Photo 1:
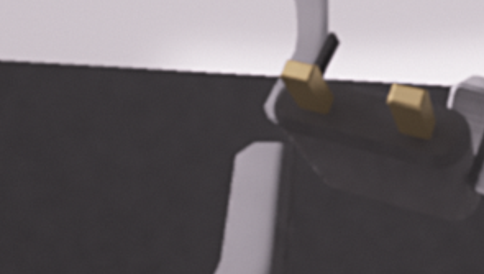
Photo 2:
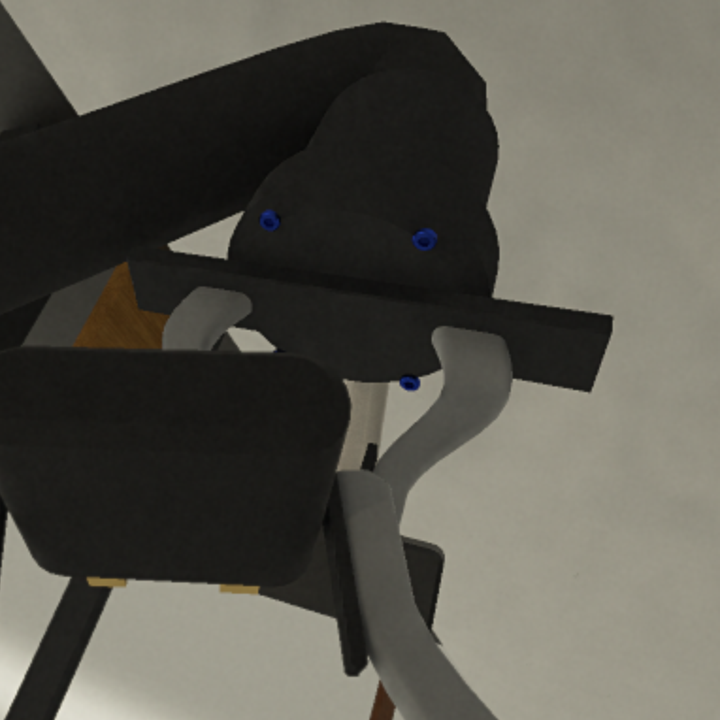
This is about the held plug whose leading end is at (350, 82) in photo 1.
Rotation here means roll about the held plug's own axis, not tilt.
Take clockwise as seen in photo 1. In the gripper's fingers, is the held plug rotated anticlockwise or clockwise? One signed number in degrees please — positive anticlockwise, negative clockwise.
4.8
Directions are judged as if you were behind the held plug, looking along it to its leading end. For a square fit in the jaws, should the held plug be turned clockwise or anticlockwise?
anticlockwise
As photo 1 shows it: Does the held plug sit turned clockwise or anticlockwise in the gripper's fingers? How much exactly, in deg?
4.8° anticlockwise
